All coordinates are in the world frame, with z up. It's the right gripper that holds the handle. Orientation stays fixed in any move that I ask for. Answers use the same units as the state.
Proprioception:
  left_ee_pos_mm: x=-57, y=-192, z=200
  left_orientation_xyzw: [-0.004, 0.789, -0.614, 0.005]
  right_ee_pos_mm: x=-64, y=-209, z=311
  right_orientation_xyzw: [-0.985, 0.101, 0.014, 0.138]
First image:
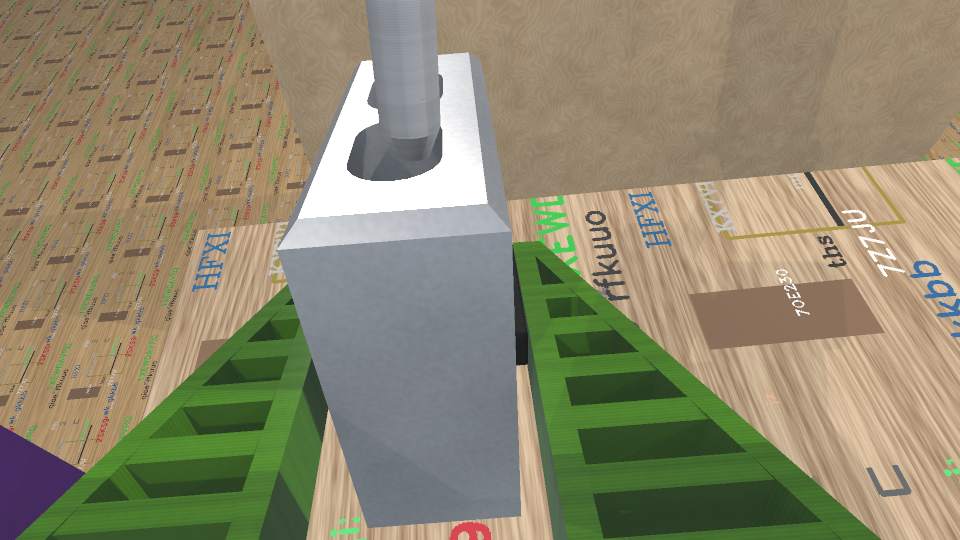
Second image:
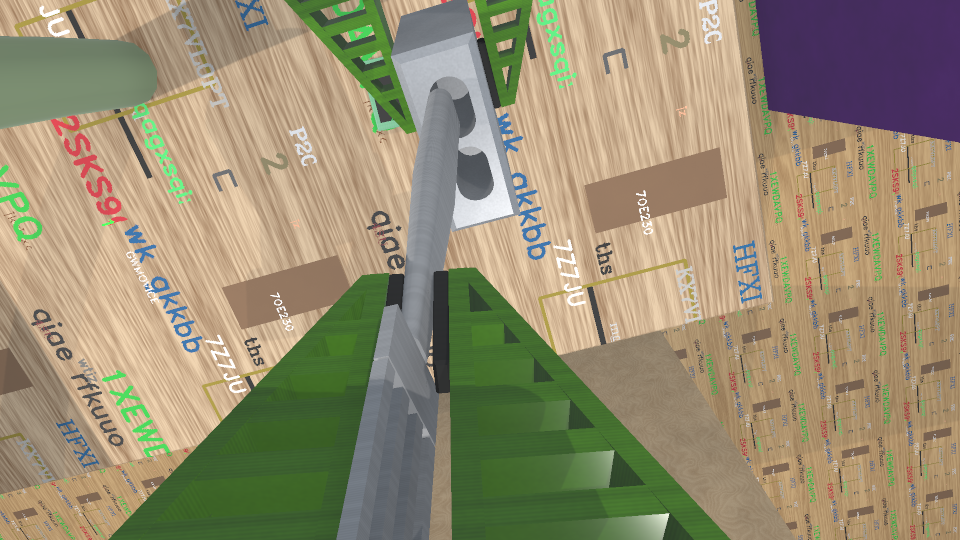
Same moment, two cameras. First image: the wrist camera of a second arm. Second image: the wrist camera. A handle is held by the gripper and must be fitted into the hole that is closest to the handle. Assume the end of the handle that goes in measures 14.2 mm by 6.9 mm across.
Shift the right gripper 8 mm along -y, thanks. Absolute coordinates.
x=-64, y=-217, z=311
